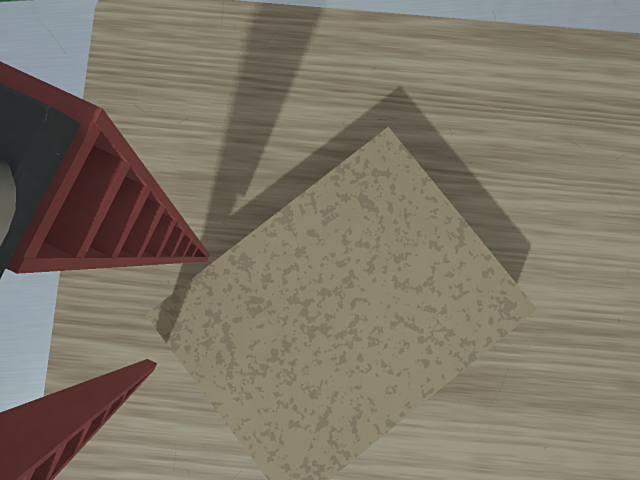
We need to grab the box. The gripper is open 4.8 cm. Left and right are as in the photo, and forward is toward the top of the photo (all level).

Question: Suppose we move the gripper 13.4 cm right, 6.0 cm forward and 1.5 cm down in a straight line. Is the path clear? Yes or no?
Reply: No
